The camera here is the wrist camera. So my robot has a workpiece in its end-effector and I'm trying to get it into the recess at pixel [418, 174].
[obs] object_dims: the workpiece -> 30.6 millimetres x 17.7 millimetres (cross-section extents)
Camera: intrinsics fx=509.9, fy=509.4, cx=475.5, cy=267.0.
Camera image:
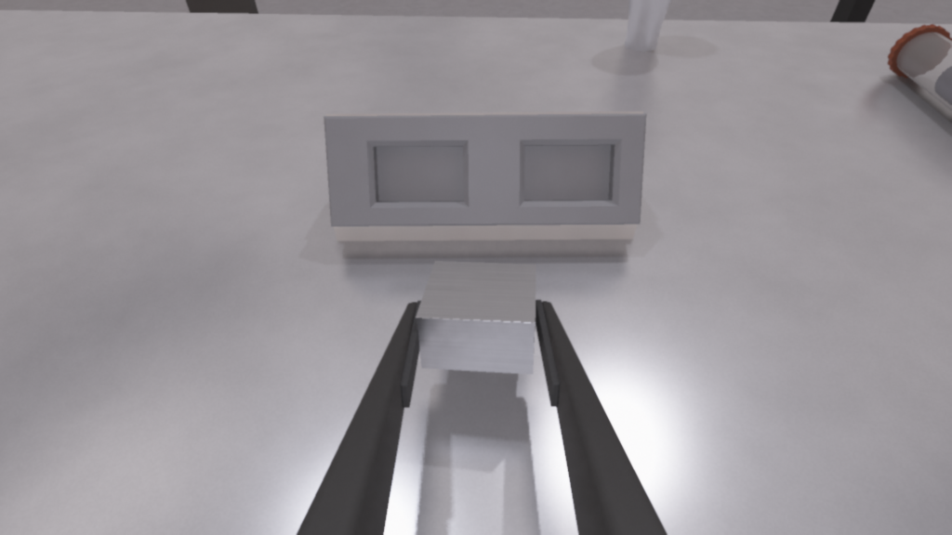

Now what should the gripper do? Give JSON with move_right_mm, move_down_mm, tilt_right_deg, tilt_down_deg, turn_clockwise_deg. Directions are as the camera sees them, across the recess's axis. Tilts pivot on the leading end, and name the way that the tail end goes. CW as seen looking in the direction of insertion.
{"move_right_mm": -25.1, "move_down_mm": -33.2, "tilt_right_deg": 6, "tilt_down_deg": -20, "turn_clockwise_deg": 0}

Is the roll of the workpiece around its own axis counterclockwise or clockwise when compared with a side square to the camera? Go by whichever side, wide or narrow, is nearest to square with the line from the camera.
Counterclockwise
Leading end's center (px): (485, 286)
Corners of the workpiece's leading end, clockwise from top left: (435, 260), (536, 264), (534, 311), (438, 307)
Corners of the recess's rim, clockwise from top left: (372, 146), (462, 145), (463, 202), (374, 202)
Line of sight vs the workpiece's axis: 35 degrees
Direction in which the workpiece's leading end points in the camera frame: [0.11, -0.53, 0.84]
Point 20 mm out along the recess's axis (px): (411, 176)

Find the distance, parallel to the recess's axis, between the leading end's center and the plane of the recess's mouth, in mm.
Hard to tell from nearly end-on: roughly 28 to 49 mm. A side view would help.
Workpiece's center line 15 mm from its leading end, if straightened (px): (486, 299)
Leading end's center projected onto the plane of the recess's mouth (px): (484, 260)
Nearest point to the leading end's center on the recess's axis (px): (401, 178)
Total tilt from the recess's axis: 21 degrees
